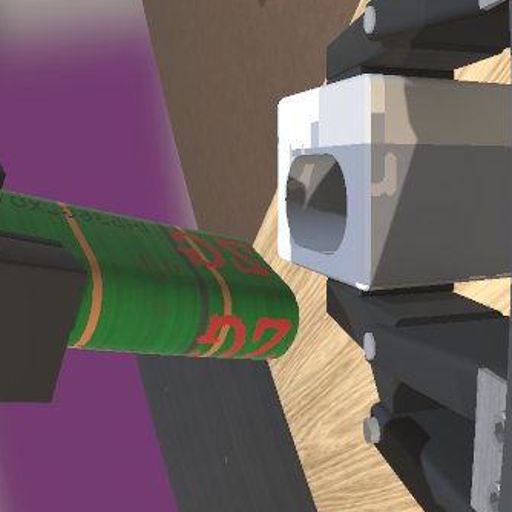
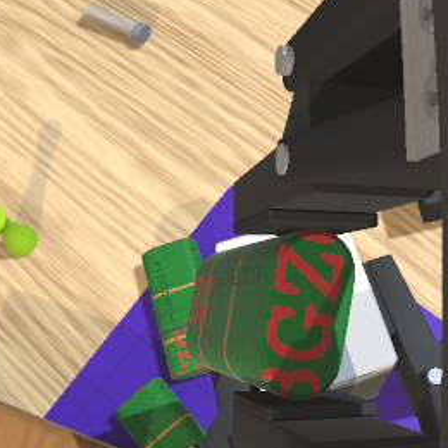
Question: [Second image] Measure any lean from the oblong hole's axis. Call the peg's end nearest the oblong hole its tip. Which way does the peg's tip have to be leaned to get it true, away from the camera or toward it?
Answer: Toward
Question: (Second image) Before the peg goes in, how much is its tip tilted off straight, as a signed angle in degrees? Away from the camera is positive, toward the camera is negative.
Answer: +21°
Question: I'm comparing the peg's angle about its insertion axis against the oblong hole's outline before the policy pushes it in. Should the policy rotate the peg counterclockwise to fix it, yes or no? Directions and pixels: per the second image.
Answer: Yes.
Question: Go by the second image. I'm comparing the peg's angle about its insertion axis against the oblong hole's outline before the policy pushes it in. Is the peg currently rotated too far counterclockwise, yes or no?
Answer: No.
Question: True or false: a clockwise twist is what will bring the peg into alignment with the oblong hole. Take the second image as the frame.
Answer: False
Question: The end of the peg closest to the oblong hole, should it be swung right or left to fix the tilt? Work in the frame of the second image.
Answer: It should be swung right.
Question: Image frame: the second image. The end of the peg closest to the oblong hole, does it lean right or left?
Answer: It leans left.
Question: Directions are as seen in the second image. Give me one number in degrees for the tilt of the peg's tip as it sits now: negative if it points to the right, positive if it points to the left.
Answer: +16°
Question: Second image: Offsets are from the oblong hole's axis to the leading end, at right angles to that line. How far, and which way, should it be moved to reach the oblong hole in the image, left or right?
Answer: 18.5 mm right
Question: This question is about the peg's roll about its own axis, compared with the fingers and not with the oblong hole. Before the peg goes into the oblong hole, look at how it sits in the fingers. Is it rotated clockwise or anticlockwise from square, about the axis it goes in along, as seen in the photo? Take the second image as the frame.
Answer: It's rotated clockwise from square.
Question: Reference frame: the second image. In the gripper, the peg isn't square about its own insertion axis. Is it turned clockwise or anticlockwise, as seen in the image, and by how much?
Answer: clockwise, 10°
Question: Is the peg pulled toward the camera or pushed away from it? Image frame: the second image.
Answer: pulled
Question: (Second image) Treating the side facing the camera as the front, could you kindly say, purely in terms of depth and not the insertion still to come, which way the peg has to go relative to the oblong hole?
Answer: Toward the back
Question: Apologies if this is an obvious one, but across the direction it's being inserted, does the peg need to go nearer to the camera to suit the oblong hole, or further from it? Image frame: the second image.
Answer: further
